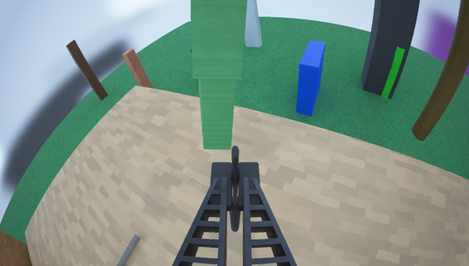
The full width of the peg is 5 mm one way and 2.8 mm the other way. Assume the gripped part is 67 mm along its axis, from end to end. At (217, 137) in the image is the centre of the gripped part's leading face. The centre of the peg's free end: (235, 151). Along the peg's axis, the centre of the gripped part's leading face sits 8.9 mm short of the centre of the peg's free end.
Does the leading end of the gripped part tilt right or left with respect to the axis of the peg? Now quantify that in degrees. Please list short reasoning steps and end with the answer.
Leading end at (217, 137)
30 mm back along its center line: (218, 38)
If it were straight, that would be at (207, 43)
The difference has a component of 10.4 px right
At about 4.71 px/mm, that's 10.4 / 4.71 = 2.2 mm
Its tail end leans asin(2.2 / 30) = 4° that way, so its leading end points left
Answer: left, 4°
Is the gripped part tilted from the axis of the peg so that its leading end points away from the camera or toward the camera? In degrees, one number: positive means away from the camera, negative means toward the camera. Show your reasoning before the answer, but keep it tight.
Leading end at (217, 137)
30 mm back along its center line: (218, 38)
If it were straight, that would be at (207, 43)
The difference has a component of 5.6 px away from the camera
At about 1.54 px/mm, that's 5.6 / 1.54 = 3.6 mm
Its tail end leans asin(3.6 / 30) = 7° that way, so its leading end points toward the camera
Answer: -7
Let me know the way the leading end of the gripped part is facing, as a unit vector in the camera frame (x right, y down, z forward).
[-0.05, 0.74, 0.67]
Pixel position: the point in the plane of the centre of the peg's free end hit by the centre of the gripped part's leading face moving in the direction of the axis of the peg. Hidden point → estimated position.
(219, 154)
